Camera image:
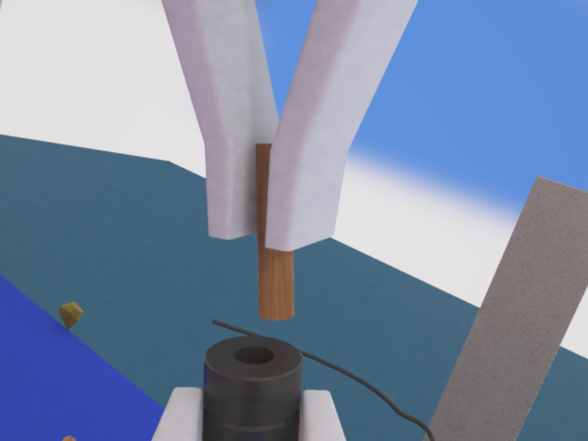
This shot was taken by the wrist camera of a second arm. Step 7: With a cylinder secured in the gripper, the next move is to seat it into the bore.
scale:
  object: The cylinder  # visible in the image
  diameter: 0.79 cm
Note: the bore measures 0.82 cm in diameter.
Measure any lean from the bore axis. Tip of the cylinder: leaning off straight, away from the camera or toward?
Toward
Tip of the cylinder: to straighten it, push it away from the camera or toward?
Away
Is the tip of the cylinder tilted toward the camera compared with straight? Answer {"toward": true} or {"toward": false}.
{"toward": true}
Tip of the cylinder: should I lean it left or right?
Left.
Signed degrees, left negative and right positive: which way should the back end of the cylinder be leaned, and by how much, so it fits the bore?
+3.5°
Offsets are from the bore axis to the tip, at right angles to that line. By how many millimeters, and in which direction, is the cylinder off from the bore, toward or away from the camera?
12 mm away from the camera
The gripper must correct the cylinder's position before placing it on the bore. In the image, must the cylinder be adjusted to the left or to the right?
To the left
